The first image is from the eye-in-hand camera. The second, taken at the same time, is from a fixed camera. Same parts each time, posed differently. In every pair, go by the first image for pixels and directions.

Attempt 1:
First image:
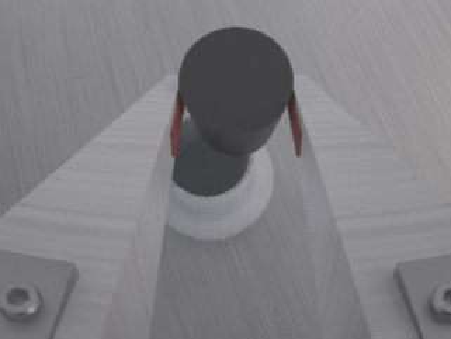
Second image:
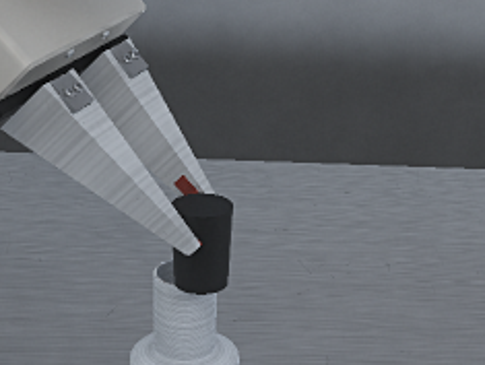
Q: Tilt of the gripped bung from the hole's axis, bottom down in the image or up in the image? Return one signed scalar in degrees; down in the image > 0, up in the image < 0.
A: -1

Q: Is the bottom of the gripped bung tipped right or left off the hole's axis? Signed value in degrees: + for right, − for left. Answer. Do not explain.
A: 2

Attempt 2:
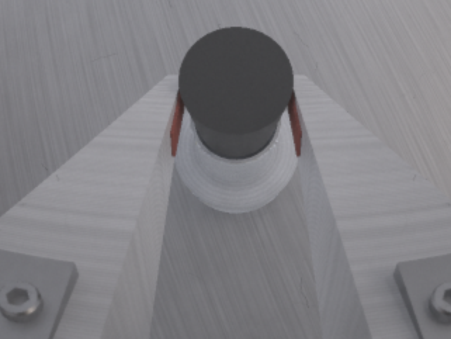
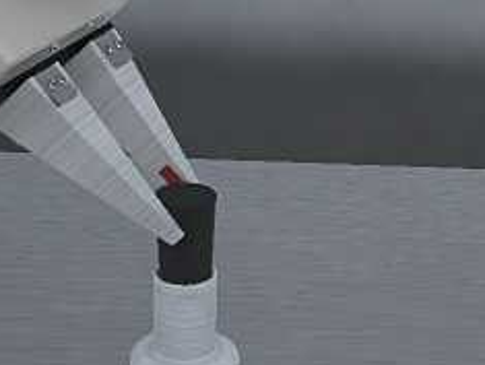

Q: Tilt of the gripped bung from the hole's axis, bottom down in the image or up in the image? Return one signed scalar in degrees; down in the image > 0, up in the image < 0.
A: 0

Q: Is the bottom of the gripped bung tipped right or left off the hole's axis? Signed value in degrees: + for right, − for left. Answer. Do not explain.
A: 0

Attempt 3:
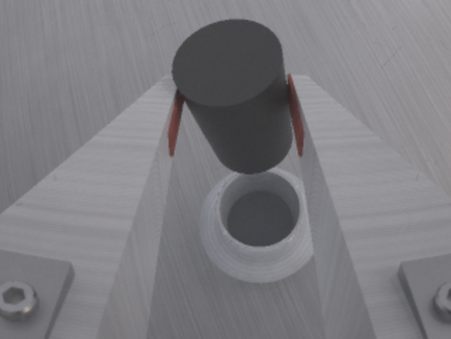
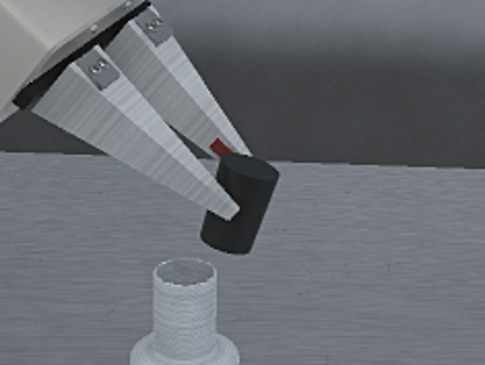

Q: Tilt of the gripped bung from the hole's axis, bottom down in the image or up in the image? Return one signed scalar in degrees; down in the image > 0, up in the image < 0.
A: 13

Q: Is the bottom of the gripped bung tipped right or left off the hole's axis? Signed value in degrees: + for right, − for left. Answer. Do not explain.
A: 8
